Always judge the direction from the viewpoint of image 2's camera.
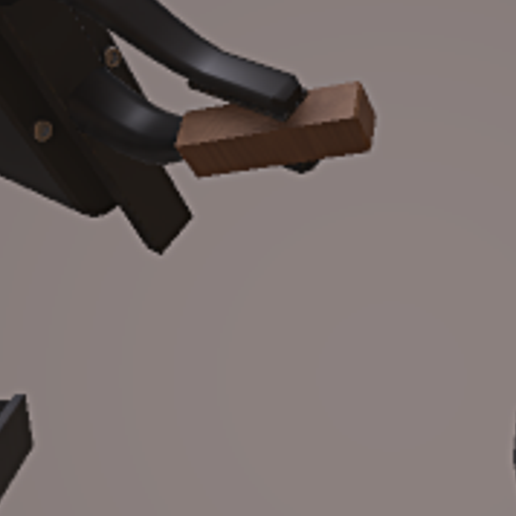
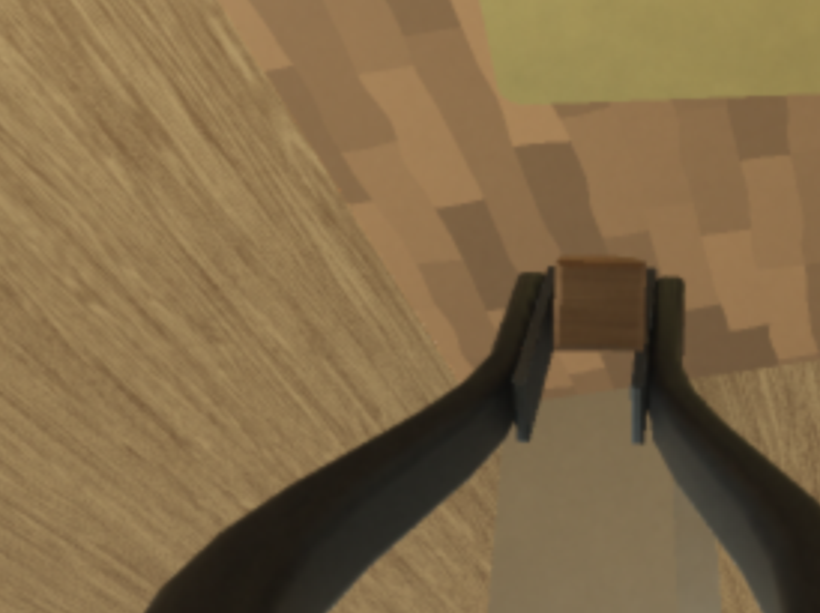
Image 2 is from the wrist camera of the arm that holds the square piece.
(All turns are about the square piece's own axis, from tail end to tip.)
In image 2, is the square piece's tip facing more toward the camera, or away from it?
Away
